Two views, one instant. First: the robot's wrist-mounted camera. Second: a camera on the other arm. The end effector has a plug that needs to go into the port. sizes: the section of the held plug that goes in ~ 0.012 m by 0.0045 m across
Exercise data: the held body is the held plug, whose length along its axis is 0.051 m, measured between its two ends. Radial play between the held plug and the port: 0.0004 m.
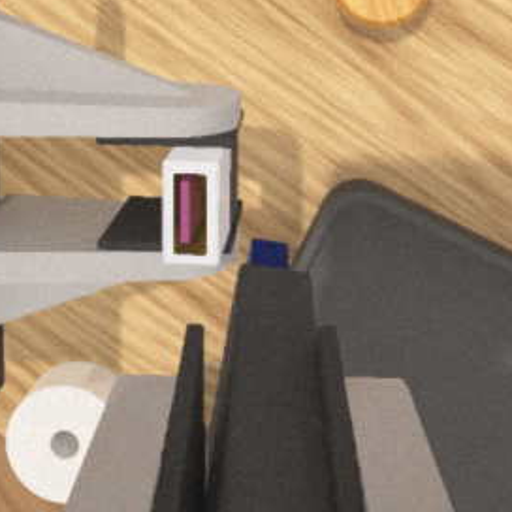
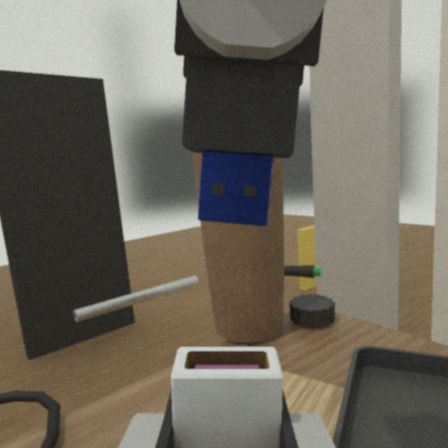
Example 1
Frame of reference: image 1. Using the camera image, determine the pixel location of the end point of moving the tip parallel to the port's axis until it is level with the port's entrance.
(273, 225)

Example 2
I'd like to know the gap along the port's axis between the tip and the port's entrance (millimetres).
19.1 mm

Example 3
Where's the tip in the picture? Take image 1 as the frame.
(261, 284)

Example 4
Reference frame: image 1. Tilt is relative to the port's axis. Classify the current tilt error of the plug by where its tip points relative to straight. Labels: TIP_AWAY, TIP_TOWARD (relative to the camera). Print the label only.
TIP_TOWARD

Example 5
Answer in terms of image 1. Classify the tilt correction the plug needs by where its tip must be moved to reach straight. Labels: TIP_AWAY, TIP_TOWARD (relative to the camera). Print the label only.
TIP_AWAY

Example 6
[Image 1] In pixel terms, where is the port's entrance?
(189, 214)

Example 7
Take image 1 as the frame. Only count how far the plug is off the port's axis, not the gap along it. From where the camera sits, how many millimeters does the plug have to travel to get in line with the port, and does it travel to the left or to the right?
12.2 mm, to the left

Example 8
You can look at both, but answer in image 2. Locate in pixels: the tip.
(233, 222)

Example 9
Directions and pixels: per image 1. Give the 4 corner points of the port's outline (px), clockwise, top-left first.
(172, 172), (207, 174), (207, 256), (172, 254)

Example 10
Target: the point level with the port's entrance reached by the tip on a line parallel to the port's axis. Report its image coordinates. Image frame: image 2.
(232, 323)

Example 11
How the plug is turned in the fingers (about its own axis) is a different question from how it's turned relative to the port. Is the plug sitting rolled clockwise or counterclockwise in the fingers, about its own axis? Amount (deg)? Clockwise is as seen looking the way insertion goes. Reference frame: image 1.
Clockwise, 9°

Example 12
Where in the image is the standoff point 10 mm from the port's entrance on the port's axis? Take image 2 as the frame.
(226, 298)

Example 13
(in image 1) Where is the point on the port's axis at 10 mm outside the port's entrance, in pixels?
(176, 241)

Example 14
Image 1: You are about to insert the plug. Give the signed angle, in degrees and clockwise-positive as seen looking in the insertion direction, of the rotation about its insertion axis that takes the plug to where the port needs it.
-9°

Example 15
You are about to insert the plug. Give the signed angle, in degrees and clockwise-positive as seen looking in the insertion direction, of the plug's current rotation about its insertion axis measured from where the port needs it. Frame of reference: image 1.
+9°

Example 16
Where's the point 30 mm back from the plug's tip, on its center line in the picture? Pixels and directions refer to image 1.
(259, 475)

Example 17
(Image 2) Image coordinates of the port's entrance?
(226, 359)

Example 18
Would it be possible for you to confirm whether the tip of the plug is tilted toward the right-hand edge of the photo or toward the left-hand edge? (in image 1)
It is tilted toward the left-hand edge.

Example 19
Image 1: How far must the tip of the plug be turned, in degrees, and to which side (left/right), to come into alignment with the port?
6 degrees, right
